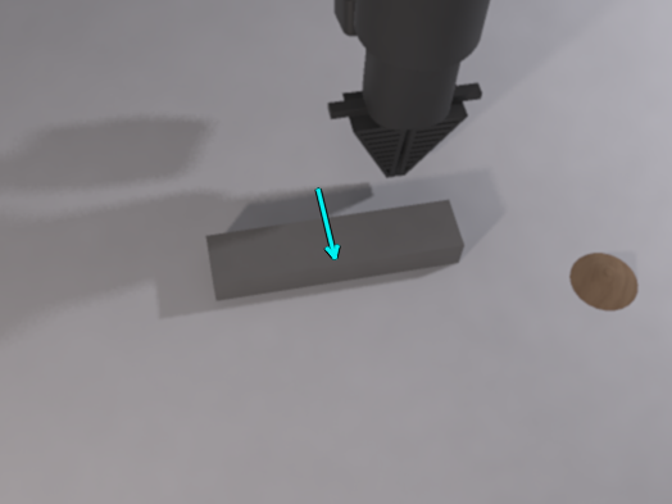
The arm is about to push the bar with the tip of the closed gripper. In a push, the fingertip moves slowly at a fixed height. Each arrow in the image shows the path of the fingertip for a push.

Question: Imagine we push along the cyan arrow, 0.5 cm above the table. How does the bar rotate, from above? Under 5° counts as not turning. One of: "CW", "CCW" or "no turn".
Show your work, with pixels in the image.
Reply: The push goes from (318, 190) to (334, 257).
In the image, it goes mostly down.
The center of mass is at (334, 249). Projected to the push's height, it's at (333, 254).
The push's line passes through the center of mass.
Pushing down, through the center of mass, slides it with almost no turn.
Answer: no turn
